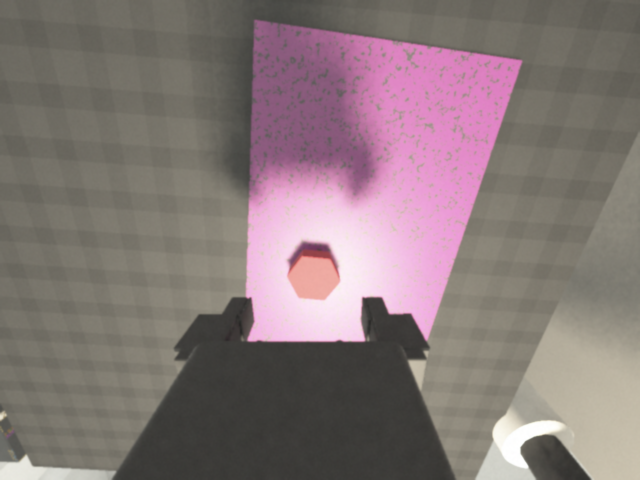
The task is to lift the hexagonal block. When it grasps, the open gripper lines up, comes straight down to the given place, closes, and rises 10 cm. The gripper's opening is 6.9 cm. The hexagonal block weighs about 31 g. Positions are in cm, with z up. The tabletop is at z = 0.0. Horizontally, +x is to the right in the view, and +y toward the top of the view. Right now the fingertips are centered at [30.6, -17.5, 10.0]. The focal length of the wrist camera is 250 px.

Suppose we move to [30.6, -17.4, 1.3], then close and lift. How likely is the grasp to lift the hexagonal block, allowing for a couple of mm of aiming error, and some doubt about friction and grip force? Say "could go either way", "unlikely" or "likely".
could go either way
